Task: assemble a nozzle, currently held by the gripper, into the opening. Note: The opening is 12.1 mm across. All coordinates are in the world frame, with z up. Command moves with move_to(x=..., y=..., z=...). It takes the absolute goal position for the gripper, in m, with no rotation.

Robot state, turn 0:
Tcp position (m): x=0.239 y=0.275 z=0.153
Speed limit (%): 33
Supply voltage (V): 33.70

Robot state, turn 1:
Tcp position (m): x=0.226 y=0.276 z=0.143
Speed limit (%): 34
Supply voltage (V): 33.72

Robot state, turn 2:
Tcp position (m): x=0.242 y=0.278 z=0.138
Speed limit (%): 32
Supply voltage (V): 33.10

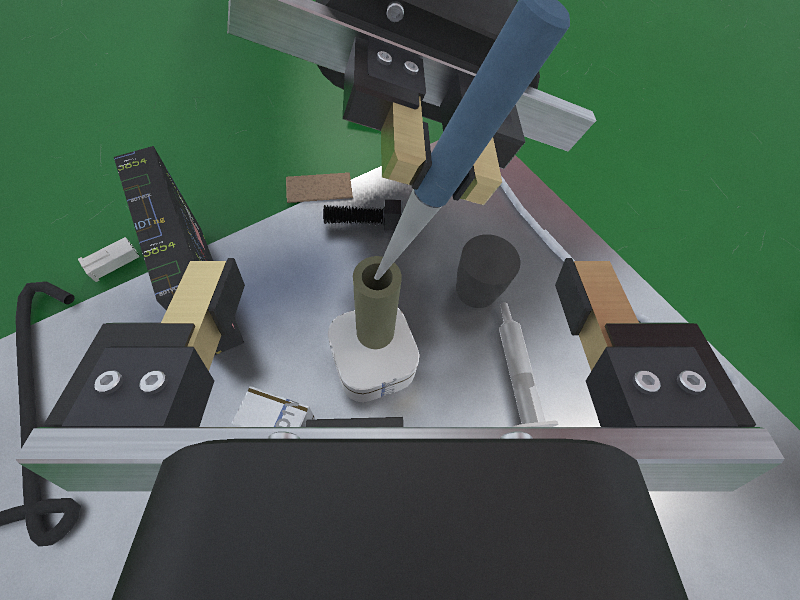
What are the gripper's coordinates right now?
x=0.242 y=0.278 z=0.138

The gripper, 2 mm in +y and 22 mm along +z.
move_to(x=0.242, y=0.280, z=0.160)

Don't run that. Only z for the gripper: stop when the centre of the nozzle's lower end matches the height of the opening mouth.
move_to(x=0.242, y=0.278, z=0.130)

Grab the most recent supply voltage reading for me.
33.10 V
